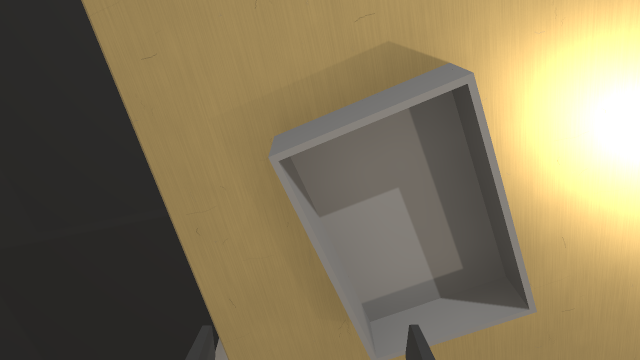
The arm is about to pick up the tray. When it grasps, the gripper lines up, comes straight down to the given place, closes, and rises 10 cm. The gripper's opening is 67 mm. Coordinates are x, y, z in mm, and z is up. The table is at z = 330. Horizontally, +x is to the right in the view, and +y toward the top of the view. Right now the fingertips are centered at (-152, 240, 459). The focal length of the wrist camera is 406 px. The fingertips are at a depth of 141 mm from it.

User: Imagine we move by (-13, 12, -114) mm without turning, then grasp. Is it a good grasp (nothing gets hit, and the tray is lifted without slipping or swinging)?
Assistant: Yes
